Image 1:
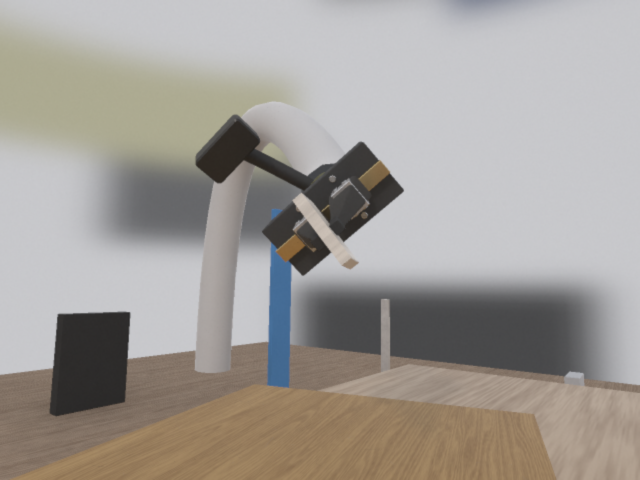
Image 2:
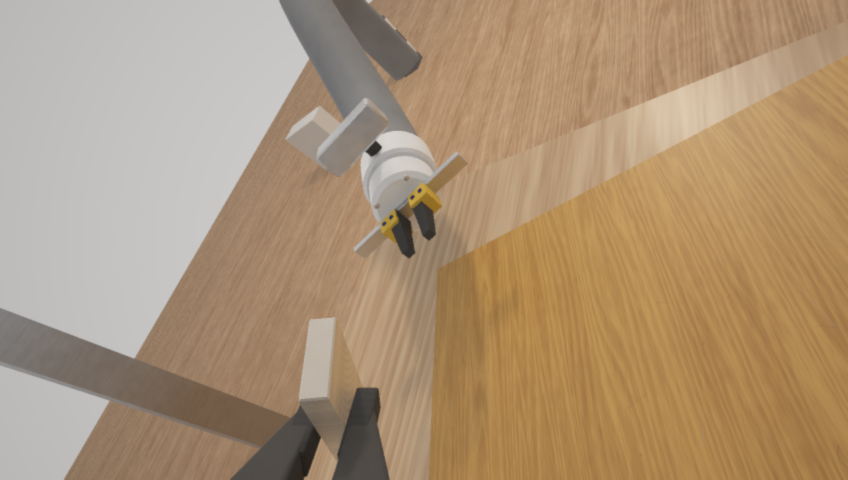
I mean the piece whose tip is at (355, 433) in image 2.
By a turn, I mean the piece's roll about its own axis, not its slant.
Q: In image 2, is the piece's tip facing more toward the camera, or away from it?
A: away

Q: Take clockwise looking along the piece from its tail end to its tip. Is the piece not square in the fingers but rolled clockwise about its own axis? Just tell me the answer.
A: no

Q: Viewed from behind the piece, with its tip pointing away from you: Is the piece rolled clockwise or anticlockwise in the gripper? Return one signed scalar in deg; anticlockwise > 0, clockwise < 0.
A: 5

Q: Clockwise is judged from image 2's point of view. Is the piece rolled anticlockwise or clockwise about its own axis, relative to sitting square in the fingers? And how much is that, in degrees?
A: anticlockwise, 5°

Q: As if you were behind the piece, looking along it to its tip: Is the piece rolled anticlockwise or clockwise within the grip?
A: anticlockwise
